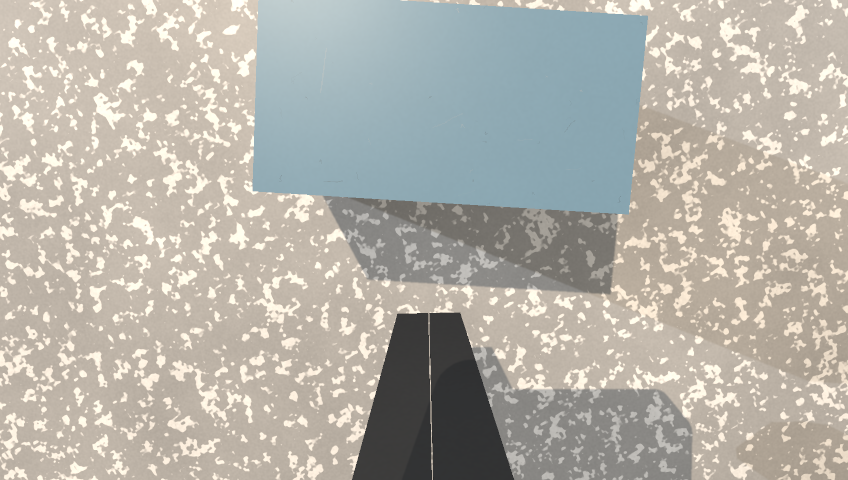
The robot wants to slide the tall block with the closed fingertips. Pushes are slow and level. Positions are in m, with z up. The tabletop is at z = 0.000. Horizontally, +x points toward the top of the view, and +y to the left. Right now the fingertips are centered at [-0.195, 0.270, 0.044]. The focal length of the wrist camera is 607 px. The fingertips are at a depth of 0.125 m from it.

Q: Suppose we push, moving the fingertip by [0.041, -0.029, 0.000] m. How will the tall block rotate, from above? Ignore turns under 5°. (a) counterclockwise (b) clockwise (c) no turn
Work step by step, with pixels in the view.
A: The push goes from [429, 338] to [575, 135].
In the view, it goes mostly up.
The center of mass is at [442, 121]. Projected to the push's height, it's at [443, 115].
The push's line passes right of the center of mass.
Pushing up, right of the center of mass, turns it counterclockwise.
Answer: a
